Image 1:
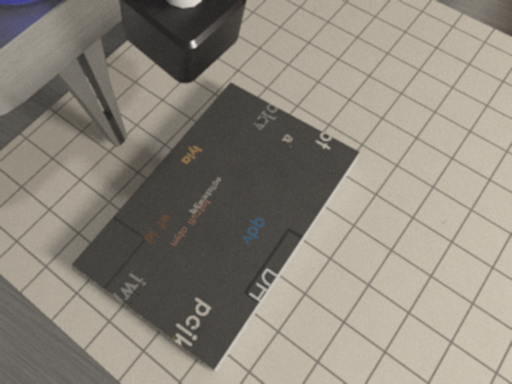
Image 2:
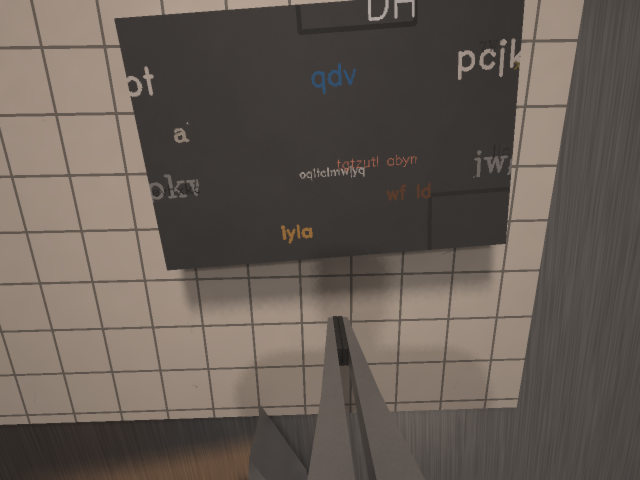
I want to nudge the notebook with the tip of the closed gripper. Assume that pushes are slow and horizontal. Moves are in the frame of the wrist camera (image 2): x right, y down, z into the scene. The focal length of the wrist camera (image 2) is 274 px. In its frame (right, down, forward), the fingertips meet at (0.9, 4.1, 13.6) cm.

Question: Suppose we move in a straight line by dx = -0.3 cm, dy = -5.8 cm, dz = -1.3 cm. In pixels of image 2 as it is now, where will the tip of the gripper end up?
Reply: (332, 202)

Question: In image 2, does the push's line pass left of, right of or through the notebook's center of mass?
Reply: Through it

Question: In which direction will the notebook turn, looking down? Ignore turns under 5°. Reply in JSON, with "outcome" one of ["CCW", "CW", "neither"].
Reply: {"outcome": "neither"}

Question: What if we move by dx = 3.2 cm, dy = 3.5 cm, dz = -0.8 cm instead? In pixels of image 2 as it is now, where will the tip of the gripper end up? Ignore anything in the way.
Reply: (406, 403)

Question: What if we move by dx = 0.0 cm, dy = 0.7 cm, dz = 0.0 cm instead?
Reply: (337, 338)
